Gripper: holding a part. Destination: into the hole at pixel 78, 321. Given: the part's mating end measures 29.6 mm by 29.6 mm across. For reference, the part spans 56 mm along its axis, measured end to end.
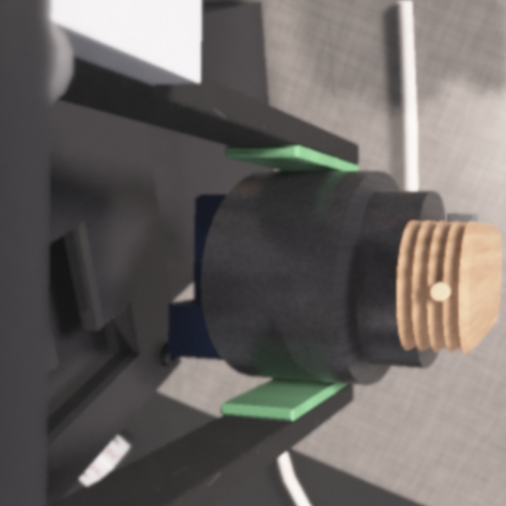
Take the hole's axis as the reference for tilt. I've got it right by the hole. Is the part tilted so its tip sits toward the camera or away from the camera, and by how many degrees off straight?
Tip away from the camera, 3°

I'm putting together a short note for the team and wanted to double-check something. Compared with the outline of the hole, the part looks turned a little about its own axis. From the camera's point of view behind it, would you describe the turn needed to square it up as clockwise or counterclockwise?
Counterclockwise

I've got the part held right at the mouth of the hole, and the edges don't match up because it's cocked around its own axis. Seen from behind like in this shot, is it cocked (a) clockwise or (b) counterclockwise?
a

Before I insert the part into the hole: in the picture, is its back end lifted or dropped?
Lifted

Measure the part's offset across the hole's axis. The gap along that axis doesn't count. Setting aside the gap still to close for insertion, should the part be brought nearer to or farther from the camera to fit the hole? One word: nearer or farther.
nearer

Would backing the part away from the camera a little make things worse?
Yes

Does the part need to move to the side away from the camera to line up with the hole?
No

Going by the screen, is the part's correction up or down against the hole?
The correction is down on the screen.
